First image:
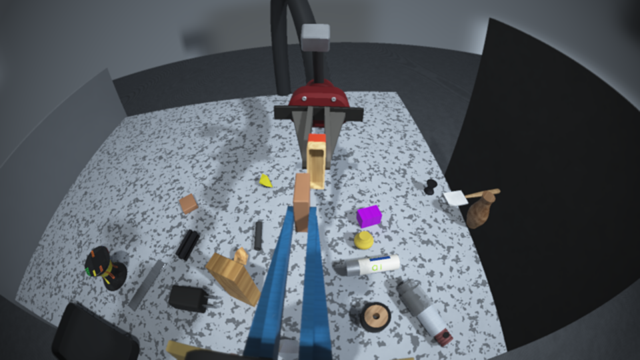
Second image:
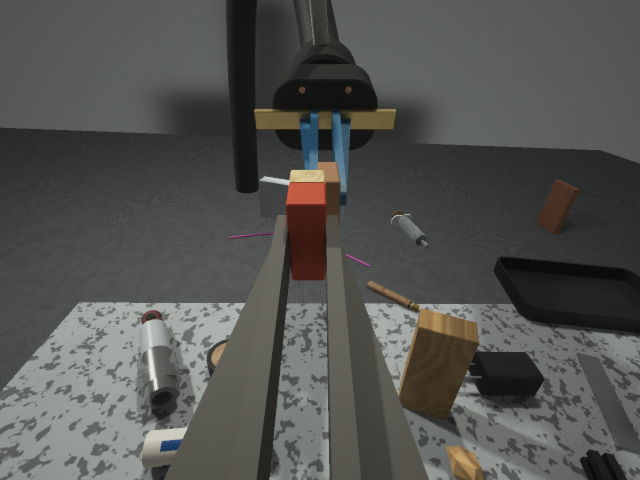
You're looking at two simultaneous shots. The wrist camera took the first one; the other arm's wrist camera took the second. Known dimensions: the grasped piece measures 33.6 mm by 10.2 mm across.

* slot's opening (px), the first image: (315, 169)
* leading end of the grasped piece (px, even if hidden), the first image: (303, 189)
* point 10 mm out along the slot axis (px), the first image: (315, 177)
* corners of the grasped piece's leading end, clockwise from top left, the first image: (296, 172), (309, 173), (309, 204), (298, 204)
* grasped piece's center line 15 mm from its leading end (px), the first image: (302, 204)
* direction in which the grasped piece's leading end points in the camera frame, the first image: [0.02, -0.69, 0.73]
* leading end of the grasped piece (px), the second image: (328, 215)
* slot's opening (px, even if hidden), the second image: (309, 209)
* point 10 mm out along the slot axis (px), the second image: (309, 196)
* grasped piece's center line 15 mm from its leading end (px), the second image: (327, 201)
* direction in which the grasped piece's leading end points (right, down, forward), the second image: [0.01, 0.54, -0.84]
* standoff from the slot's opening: 10.9 mm
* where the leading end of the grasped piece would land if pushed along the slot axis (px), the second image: (329, 229)
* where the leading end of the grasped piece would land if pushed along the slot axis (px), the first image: (304, 181)
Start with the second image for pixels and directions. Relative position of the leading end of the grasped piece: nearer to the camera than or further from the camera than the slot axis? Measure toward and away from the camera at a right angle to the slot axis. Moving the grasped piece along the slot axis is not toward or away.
further
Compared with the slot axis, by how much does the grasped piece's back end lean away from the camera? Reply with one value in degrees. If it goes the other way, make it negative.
+8
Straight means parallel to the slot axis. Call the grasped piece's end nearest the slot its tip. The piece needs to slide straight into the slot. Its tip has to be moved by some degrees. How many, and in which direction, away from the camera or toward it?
8 degrees, away from the camera.
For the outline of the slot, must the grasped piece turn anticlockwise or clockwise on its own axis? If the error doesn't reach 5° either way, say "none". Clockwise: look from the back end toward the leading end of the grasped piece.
none
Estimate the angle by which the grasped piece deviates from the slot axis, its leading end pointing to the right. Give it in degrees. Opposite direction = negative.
+1
